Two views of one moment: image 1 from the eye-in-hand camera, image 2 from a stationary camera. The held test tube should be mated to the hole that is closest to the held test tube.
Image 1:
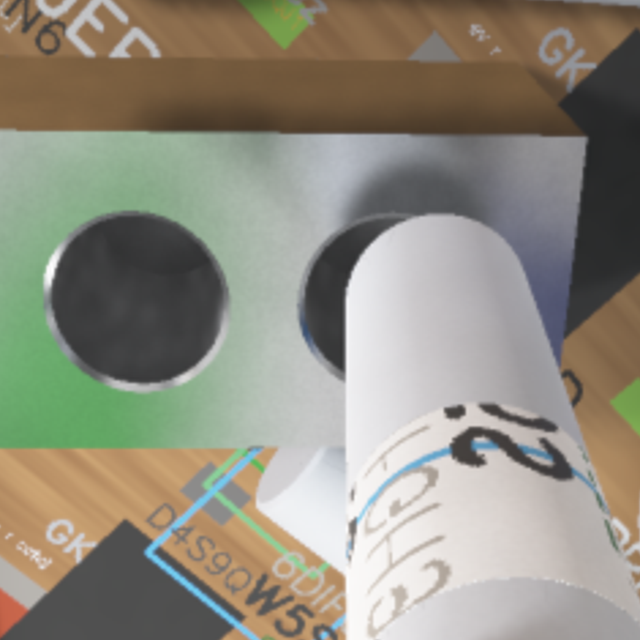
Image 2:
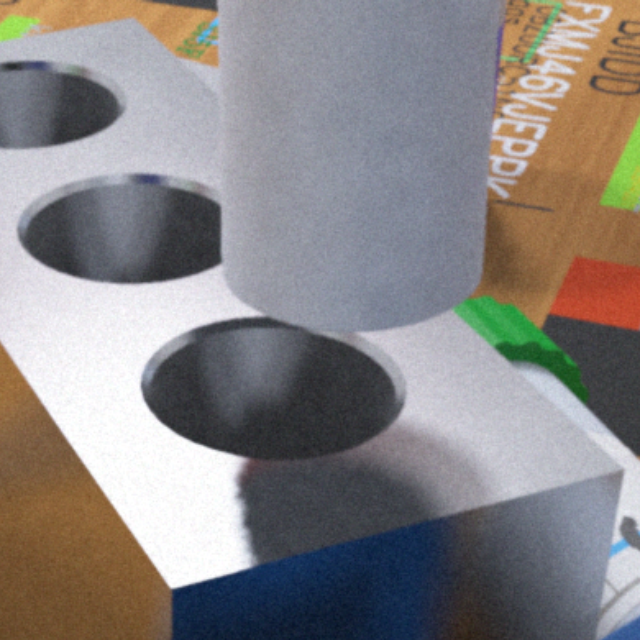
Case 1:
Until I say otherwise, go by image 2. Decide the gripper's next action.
Tilt the held test tube's tail end 2° to the right, pivoting on its tip. Move the held test tube 7.8 mm to the left and 2.2 mm away from the viewer. Then slide it straight in.
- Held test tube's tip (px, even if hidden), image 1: [436, 303]
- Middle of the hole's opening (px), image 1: [389, 305]
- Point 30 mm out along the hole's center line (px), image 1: [405, 376]
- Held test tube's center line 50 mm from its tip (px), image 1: [462, 455]
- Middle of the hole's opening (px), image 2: [272, 384]
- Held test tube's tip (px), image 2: [350, 275]
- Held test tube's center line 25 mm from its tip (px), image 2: [355, 53]
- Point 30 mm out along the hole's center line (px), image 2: [283, 141]
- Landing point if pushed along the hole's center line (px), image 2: [341, 398]
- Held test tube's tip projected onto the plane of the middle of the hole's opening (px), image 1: [426, 270]

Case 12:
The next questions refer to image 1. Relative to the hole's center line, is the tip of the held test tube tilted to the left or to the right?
Right

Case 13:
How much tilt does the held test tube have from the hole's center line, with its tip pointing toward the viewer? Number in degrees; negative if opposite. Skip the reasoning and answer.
0
